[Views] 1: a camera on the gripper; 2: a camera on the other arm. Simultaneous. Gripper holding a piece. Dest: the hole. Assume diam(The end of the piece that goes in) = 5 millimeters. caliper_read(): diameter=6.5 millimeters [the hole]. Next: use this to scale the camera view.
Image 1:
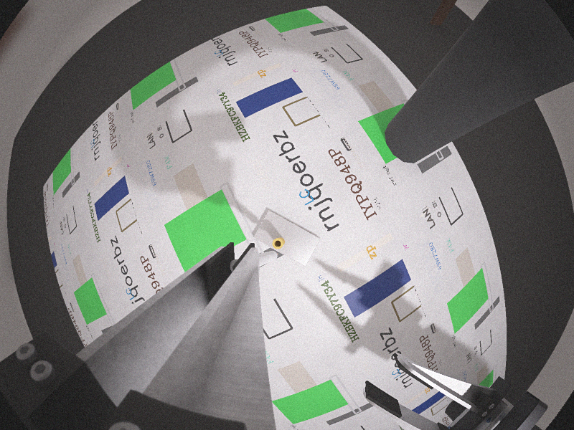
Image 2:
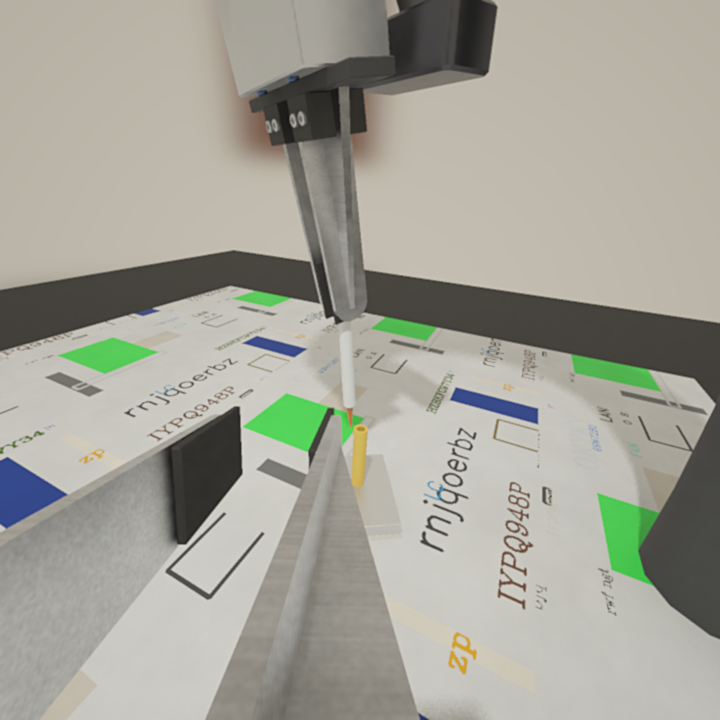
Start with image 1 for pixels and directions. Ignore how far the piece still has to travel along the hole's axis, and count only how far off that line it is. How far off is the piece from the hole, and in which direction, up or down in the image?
9.6 mm down

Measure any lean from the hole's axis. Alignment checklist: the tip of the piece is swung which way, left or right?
right

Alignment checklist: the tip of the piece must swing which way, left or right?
left
